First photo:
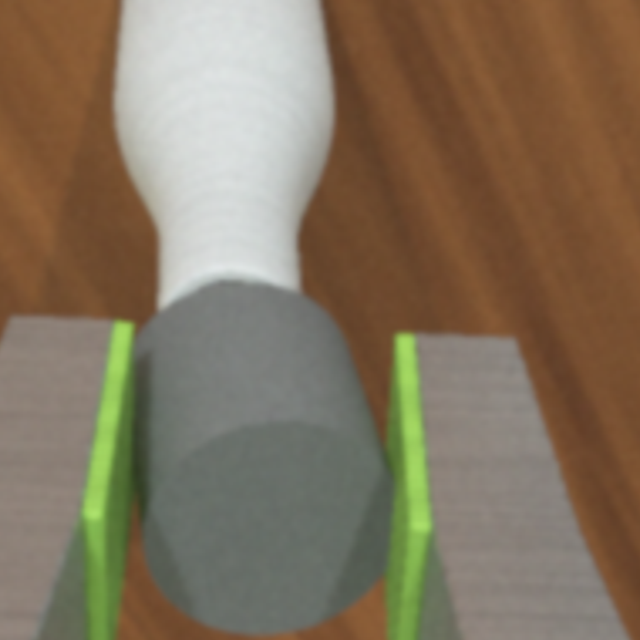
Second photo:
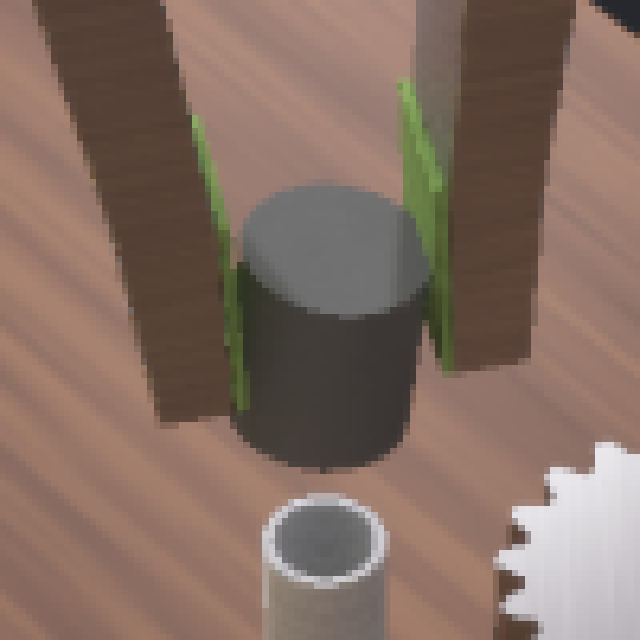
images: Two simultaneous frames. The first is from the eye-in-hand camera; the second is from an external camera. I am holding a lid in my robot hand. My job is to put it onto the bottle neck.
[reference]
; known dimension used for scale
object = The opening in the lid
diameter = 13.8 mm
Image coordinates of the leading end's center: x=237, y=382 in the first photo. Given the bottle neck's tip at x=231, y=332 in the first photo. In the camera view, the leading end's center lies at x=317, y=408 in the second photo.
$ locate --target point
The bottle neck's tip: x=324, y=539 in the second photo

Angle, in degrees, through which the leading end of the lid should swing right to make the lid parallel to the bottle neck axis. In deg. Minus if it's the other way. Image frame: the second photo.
6
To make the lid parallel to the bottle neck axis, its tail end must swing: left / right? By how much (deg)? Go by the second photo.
Left, 6°
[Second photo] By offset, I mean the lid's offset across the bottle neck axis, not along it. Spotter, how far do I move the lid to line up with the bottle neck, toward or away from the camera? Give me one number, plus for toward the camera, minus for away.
+3.9 mm
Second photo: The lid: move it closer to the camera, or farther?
Closer
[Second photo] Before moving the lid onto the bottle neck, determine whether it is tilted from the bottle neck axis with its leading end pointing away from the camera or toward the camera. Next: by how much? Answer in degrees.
Toward, 2°
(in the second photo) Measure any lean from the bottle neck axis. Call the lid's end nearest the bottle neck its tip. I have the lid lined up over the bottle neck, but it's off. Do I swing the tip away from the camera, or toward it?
Away from the camera.
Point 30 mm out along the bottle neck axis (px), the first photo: x=237, y=532
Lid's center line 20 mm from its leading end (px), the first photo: x=272, y=525
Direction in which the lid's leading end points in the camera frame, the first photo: [-0.17, -0.58, 0.80]
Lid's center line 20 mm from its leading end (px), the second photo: x=336, y=255
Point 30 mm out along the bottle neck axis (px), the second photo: x=322, y=326
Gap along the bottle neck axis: 0.0150 m
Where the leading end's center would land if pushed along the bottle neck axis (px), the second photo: x=318, y=511
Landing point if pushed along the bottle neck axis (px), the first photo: x=234, y=292
